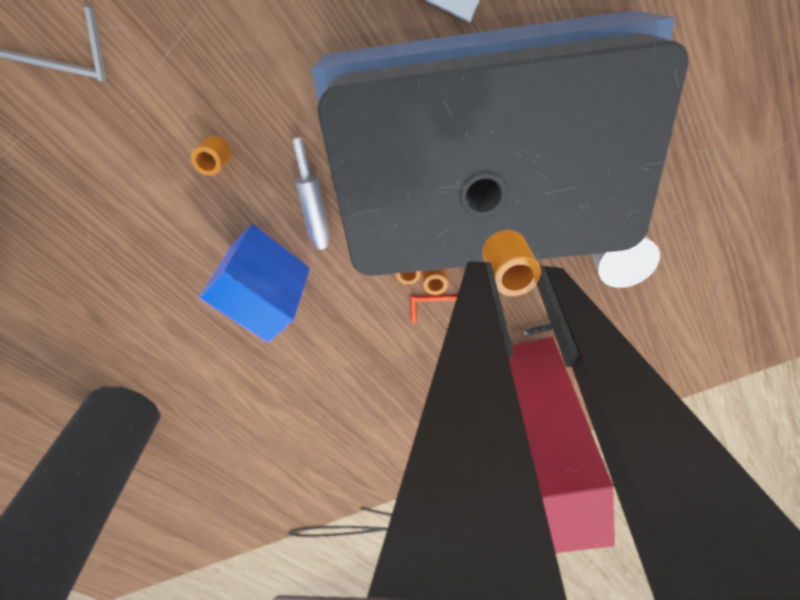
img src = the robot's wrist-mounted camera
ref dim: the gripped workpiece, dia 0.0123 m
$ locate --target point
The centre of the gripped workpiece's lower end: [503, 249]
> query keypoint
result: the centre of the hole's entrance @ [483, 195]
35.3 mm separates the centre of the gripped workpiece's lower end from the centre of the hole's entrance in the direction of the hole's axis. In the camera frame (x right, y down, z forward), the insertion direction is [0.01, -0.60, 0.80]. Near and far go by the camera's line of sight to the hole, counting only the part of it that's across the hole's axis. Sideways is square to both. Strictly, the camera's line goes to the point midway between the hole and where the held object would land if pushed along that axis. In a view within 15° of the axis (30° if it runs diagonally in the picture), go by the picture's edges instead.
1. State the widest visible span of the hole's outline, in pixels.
38 px
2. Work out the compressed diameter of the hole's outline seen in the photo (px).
33 px
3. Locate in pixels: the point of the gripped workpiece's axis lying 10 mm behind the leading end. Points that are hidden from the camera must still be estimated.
[513, 269]
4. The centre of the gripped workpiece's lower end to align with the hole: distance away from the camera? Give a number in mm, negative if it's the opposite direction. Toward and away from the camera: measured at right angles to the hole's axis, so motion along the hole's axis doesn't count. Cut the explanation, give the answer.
-0.8
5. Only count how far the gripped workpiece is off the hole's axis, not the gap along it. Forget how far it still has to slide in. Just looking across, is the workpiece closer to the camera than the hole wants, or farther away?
farther away
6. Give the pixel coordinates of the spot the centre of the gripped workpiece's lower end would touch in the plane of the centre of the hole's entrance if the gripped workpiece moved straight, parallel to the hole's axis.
[485, 197]
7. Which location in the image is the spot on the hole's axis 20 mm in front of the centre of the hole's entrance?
[493, 222]
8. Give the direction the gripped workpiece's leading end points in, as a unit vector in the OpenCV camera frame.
[-0.06, -0.61, 0.79]
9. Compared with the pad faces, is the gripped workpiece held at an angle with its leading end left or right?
Left
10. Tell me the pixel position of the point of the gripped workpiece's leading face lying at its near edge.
[497, 232]
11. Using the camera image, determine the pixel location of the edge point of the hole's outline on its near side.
[478, 179]
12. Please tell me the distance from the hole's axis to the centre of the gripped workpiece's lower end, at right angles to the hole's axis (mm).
0.9 mm
